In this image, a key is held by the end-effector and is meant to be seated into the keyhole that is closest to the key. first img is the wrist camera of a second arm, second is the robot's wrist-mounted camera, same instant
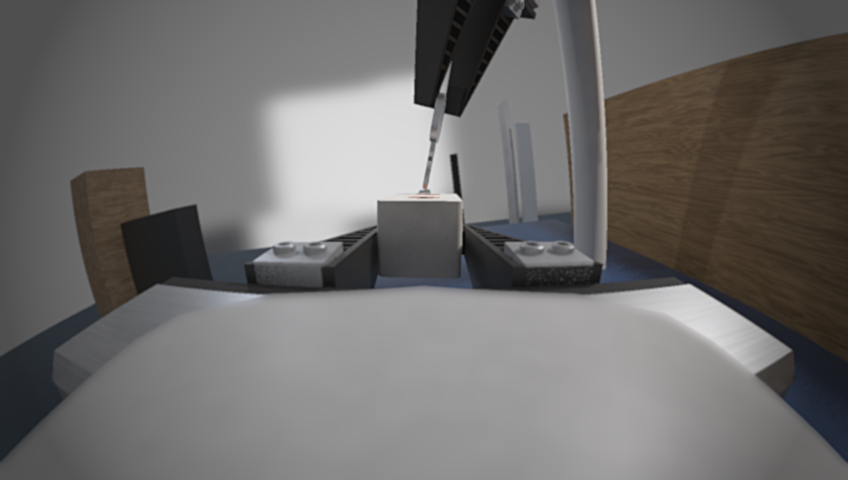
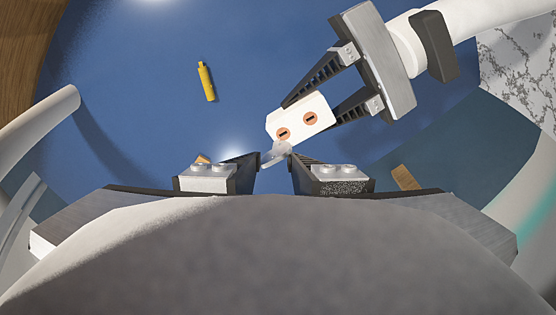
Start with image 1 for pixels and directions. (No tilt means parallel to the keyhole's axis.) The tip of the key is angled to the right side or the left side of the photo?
It is angled to the left side.

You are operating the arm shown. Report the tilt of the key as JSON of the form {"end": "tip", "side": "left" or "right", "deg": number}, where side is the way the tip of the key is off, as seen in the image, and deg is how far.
{"end": "tip", "side": "left", "deg": 10}

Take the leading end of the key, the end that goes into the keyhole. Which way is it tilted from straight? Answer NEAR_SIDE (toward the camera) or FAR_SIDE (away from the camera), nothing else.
FAR_SIDE

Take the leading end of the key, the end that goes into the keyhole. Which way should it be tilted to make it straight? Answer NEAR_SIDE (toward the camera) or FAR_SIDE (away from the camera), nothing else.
NEAR_SIDE

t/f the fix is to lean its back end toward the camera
false

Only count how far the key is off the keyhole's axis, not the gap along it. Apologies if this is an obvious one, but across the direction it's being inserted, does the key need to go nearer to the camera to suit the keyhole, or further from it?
nearer

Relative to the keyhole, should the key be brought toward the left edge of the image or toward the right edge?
It should be brought toward the right edge.

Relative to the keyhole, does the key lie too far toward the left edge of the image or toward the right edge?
It lies too far toward the left edge.

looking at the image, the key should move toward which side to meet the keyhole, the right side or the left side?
the right side
